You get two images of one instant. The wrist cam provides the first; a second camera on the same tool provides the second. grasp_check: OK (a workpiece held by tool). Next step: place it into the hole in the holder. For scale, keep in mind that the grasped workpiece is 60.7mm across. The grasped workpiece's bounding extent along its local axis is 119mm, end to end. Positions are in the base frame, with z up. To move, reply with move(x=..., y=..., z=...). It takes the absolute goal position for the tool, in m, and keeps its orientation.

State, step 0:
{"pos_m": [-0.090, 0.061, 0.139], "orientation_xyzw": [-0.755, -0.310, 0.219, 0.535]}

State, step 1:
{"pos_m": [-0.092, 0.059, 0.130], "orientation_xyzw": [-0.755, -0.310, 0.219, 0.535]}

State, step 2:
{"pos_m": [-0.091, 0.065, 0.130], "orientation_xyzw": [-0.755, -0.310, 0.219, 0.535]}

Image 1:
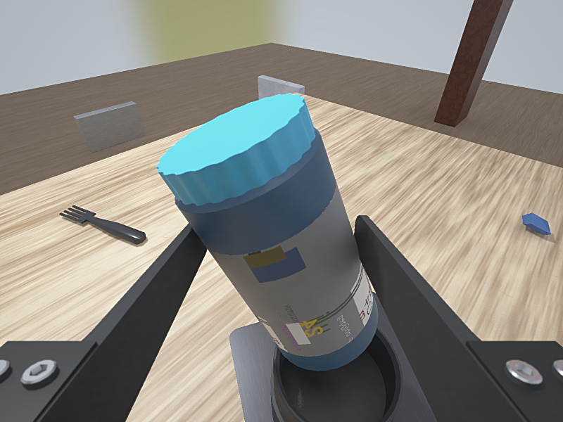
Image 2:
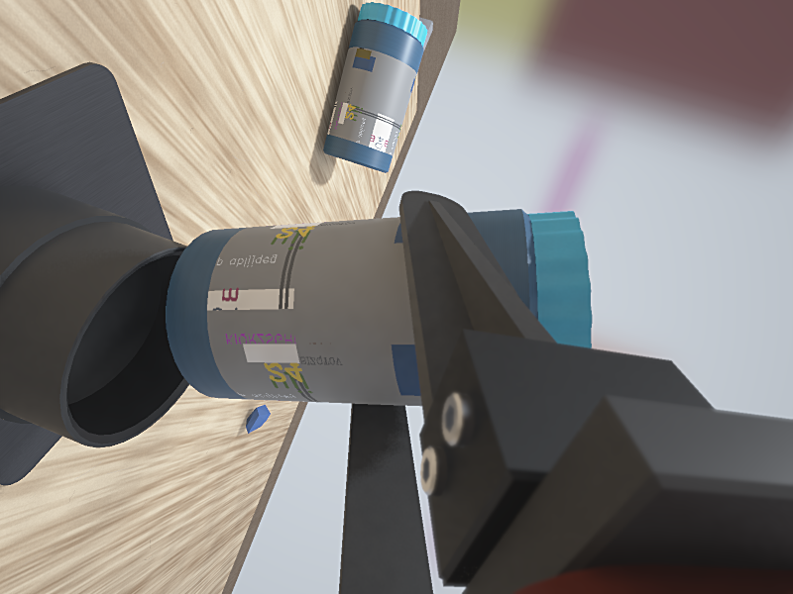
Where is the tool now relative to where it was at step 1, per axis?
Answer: [0.001, 0.006, 0.000]
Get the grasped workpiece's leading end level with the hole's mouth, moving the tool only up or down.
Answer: move(x=-0.091, y=0.065, z=0.119)
